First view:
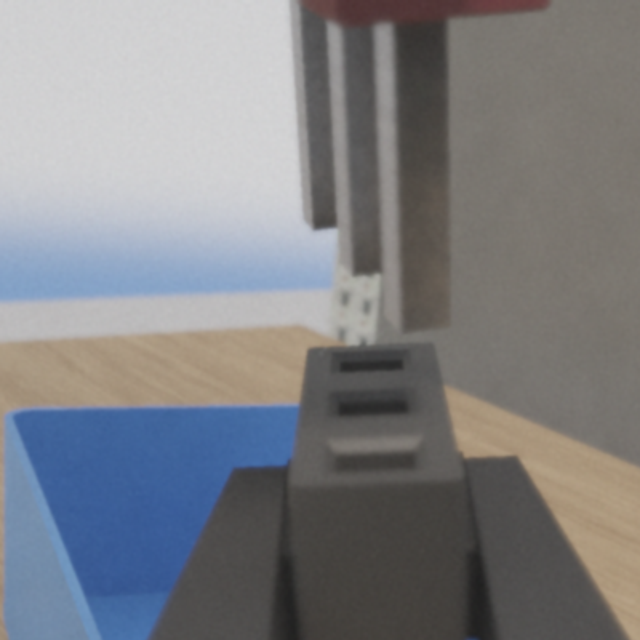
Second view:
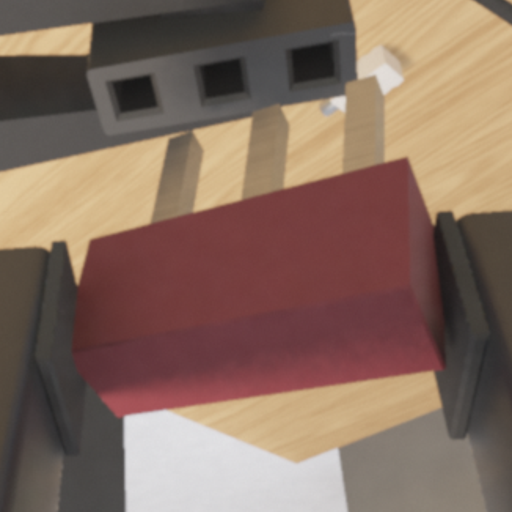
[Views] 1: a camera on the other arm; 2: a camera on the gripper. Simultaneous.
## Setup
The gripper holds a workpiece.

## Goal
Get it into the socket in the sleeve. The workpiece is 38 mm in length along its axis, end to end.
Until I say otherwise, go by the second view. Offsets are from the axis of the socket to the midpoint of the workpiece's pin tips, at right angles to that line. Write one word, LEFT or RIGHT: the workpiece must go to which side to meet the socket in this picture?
LEFT

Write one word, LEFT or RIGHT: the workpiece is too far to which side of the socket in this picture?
RIGHT

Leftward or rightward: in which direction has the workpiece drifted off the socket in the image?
Rightward

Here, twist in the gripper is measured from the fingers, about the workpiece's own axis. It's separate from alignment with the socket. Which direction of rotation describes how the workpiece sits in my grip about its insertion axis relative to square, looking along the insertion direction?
Counterclockwise

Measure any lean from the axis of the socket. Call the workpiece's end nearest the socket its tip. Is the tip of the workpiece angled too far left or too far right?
Too far right

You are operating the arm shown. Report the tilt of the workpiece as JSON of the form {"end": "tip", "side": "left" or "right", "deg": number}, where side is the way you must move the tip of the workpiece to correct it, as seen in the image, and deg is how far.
{"end": "tip", "side": "left", "deg": 8}

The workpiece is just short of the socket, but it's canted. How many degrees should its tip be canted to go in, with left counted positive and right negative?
+8°

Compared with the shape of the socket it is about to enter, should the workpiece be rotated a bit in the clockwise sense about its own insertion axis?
Yes

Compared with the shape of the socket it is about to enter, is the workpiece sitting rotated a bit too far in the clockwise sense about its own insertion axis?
No

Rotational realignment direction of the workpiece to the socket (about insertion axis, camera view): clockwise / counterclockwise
clockwise
